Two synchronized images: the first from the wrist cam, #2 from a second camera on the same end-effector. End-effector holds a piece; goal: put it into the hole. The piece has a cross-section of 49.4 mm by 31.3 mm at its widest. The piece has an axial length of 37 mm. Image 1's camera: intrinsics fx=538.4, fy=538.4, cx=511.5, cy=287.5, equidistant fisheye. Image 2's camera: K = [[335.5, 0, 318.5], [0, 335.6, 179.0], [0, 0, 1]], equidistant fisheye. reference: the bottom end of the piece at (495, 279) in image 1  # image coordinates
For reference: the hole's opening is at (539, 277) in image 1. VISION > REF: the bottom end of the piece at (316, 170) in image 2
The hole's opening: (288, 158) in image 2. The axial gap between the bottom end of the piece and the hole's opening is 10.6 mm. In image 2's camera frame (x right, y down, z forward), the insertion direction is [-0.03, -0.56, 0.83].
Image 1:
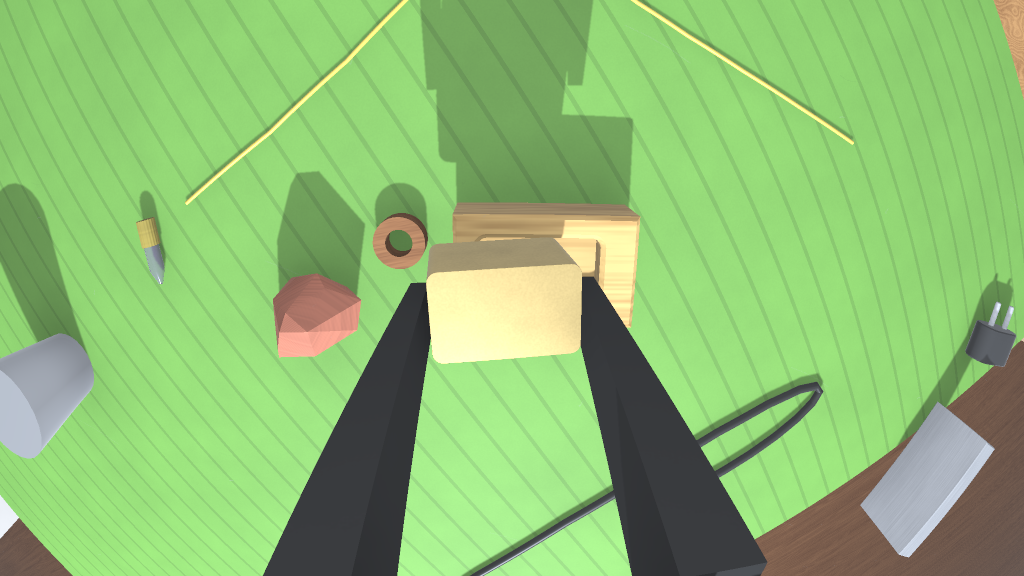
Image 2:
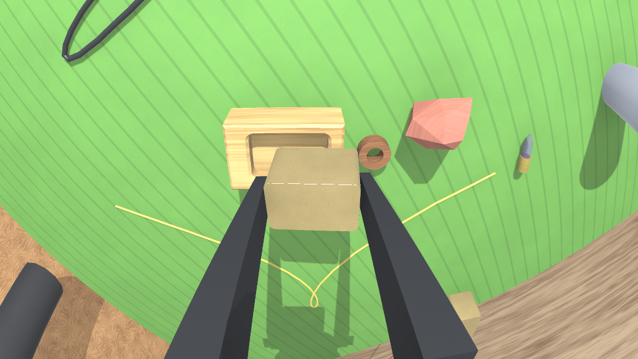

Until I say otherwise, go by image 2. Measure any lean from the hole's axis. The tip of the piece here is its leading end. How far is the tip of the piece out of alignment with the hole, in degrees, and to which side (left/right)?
5.5 degrees, right
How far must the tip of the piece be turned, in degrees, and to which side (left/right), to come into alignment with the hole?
5.5 degrees, left
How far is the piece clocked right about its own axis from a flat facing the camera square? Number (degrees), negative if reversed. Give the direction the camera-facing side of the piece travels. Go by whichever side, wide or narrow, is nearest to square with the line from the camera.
-7.3
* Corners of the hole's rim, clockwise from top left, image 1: (477, 238), (602, 239), (597, 313), (477, 314)
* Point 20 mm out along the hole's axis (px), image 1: (543, 293)
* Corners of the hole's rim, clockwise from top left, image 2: (247, 136), (328, 135), (327, 179), (251, 179)
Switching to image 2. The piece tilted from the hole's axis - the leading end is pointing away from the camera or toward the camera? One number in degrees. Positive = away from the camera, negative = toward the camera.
-0.3
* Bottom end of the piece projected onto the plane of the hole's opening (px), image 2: (316, 161)
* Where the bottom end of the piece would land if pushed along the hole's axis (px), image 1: (495, 271)
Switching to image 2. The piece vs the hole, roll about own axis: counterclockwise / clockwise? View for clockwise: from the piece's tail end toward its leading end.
Counterclockwise
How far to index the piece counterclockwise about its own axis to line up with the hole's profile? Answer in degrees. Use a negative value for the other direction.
-2.3
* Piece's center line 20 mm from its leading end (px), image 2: (314, 189)
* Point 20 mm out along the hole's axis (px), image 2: (287, 175)
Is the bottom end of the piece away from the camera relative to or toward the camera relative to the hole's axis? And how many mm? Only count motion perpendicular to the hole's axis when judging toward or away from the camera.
Away, 2.0 mm
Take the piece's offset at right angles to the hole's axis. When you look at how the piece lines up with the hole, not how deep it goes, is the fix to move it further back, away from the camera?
No
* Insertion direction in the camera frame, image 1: [-0.03, -0.32, 0.95]
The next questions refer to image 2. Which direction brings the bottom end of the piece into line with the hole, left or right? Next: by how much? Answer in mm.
Left, 17.8 mm
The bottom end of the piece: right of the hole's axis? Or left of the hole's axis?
Right
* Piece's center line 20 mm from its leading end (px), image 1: (500, 296)
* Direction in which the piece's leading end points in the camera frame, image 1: [-0.12, -0.31, 0.94]
